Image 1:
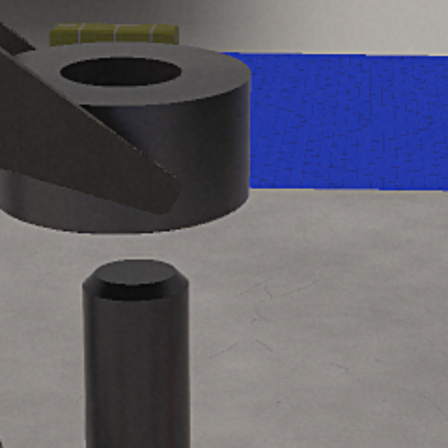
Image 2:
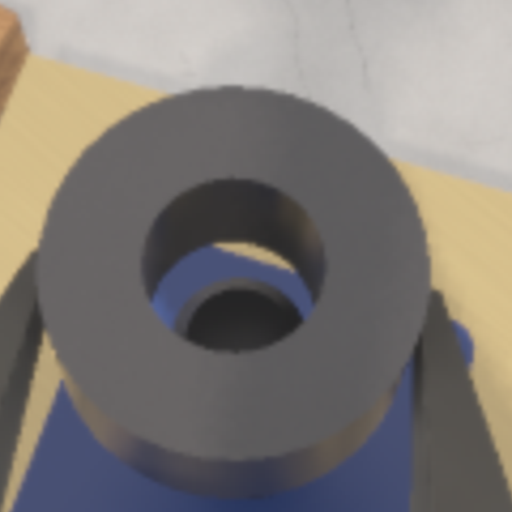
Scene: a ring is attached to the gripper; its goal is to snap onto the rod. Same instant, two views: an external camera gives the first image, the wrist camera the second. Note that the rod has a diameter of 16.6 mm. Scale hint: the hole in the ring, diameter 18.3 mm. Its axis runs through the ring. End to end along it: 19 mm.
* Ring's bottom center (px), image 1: [122, 193]
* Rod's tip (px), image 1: [135, 271]
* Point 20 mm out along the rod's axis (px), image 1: [133, 146]
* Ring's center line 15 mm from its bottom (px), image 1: [121, 98]
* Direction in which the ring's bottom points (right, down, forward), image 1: [-0.03, 0.96, 0.27]
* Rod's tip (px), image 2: [238, 338]
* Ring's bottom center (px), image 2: [232, 321]
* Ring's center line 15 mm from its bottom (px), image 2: [233, 277]
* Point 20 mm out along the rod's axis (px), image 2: [233, 284]
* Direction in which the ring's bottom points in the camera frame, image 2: [0.00, 0.41, 0.91]
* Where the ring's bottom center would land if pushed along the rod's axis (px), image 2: [235, 353]
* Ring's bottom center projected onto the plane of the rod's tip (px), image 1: [123, 272]

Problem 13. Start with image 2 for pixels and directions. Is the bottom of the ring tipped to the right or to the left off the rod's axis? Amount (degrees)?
Left, 2°

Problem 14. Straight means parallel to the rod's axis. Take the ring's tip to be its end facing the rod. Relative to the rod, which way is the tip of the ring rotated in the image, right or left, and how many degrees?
Left, 2 degrees

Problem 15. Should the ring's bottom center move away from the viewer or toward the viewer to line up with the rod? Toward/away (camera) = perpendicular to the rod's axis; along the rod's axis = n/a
Away

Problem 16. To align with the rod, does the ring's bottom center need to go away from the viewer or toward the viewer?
Away

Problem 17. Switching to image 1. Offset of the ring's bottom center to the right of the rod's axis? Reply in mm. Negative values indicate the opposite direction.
-1.8

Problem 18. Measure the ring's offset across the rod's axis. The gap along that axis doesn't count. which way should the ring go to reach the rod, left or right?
right
